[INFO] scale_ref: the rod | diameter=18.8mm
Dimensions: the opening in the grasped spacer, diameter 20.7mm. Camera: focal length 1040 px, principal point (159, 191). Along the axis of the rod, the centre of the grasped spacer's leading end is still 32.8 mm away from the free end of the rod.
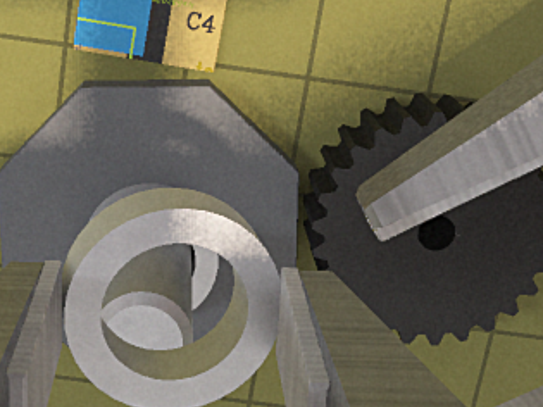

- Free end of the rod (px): (142, 342)
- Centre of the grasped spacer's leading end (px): (165, 286)
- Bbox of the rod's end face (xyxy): [101, 305, 182, 379]
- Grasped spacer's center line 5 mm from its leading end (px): (170, 300)
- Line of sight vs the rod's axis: 26°
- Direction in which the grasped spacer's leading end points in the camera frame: [-0.15, -0.31, 0.94]
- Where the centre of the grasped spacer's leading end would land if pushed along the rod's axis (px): (168, 214)
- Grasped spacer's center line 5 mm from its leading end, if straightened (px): (164, 299)
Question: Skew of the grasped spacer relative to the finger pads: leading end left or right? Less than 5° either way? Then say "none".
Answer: Left
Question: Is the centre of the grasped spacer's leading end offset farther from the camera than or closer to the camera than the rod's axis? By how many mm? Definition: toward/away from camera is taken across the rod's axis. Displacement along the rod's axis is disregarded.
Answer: Closer, 25.2 mm
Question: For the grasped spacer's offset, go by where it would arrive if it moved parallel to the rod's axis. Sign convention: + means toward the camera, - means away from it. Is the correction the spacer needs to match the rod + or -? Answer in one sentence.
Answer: The correction is -.
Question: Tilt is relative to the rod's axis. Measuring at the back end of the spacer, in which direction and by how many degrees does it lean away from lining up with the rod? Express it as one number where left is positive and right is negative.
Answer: -10°
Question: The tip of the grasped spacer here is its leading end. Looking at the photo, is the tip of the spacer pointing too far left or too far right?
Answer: It's pointing too far left.
